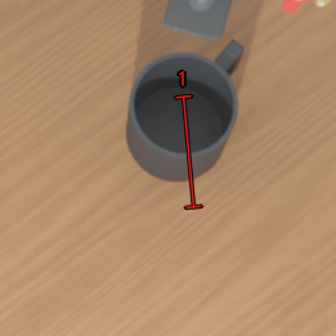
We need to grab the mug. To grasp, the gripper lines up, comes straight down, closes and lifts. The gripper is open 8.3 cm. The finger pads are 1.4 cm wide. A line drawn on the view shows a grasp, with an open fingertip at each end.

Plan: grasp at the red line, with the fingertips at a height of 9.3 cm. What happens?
The fingers miss it, and close on air.
